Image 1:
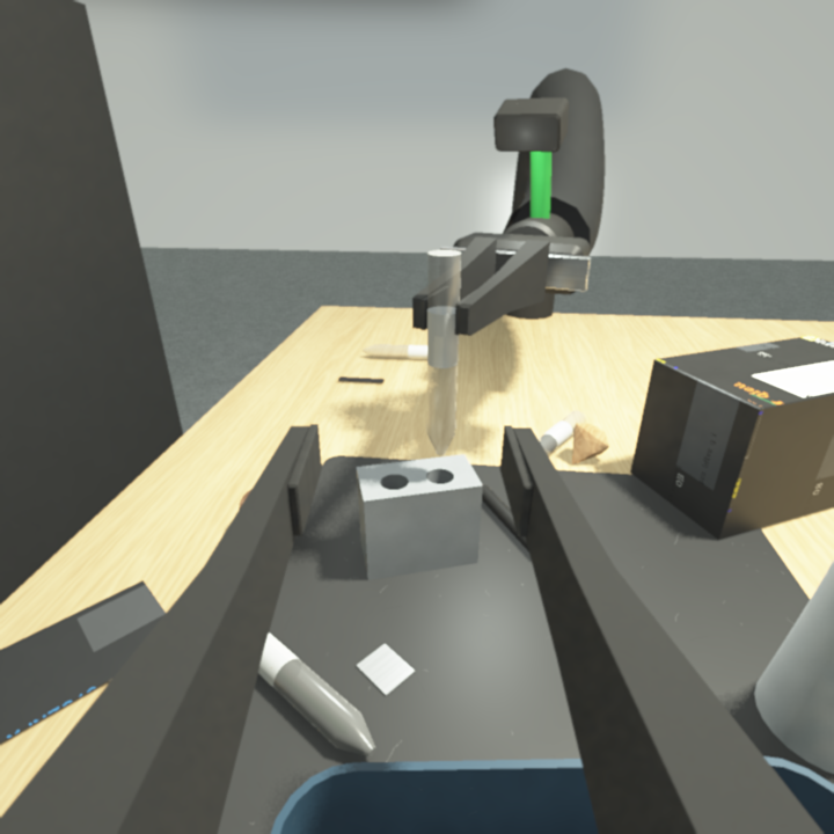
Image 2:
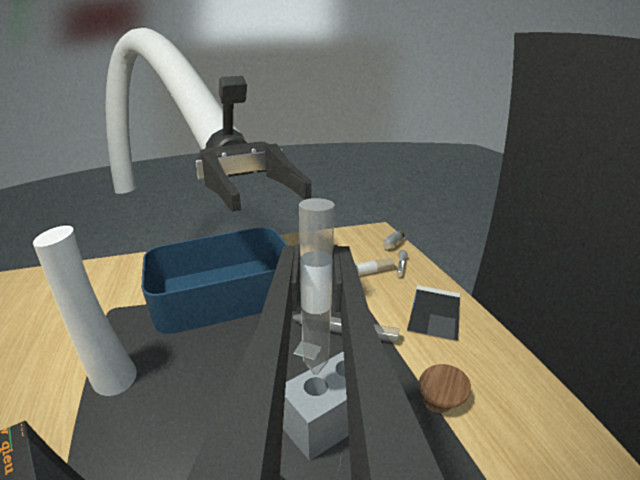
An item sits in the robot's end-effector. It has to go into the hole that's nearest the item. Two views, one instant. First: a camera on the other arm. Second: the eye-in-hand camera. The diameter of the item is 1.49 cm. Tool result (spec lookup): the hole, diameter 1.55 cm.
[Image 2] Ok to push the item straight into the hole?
Yes. It's lined up and straight, so push it straight in.
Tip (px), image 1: (440, 454)
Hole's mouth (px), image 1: (440, 476)
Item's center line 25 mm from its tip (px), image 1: (441, 412)
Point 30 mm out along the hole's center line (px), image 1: (441, 427)
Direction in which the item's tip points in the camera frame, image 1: [0.00, 0.89, 0.45]
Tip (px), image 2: (315, 372)
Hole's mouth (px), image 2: (315, 386)
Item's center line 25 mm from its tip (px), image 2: (316, 343)
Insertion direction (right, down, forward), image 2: [-0.01, 0.89, 0.45]
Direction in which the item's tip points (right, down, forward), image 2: [-0.01, 0.89, 0.45]
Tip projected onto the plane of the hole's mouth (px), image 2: (315, 386)
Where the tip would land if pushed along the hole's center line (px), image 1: (440, 476)
